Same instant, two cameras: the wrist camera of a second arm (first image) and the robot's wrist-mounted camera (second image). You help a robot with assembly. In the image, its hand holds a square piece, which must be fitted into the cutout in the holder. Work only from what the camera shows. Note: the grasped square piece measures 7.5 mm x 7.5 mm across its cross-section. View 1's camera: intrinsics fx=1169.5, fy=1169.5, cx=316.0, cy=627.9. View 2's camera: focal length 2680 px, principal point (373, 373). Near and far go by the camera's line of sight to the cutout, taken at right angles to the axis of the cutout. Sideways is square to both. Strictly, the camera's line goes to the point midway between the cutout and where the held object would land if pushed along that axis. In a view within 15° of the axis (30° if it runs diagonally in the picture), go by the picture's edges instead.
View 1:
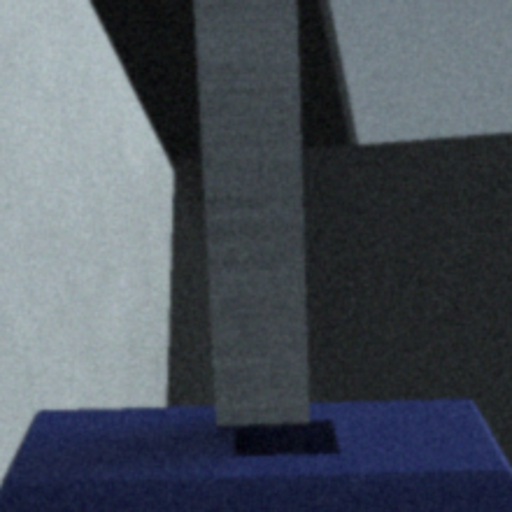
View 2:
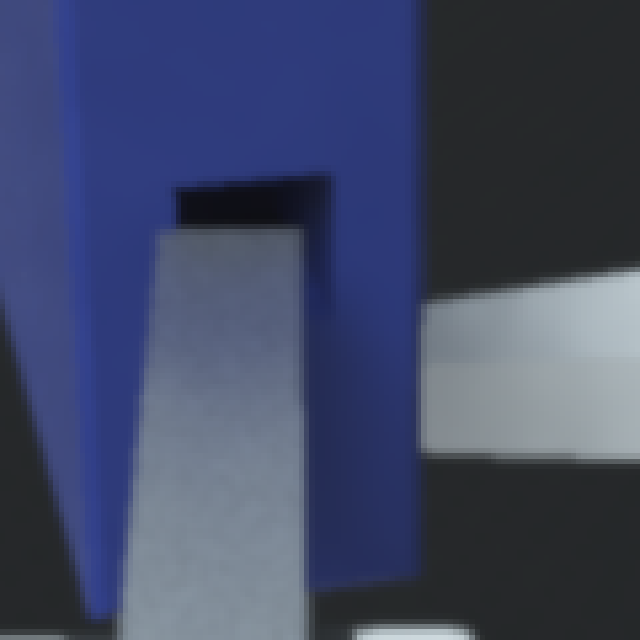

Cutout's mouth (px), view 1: (284, 437)
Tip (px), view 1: (263, 421)
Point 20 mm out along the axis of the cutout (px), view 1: (278, 180)
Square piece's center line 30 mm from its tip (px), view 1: (246, 24)
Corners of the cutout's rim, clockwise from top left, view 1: (233, 422), (332, 419), (339, 453), (232, 456)
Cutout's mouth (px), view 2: (255, 252)
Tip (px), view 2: (230, 291)
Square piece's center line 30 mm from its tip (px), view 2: (218, 592)
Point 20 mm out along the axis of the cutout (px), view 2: (340, 424)
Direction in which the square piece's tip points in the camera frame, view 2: [-0.03, -0.46, 0.88]
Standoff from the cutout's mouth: 0.9 mm
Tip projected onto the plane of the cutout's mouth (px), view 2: (227, 285)
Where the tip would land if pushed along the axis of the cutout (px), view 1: (263, 431)

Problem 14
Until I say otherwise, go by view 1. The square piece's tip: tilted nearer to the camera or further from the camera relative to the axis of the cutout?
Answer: Nearer

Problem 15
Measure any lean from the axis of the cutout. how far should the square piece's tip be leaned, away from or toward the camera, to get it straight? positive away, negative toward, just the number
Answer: +12°

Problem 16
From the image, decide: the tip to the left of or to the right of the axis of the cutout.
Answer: Left

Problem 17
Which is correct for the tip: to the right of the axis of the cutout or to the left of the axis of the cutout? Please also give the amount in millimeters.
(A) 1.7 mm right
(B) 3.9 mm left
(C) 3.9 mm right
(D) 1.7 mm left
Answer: D

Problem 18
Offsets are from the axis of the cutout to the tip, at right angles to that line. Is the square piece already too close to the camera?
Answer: No

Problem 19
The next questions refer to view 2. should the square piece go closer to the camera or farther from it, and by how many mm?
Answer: closer to the camera, 1.0 mm

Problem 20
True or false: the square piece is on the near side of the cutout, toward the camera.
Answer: False
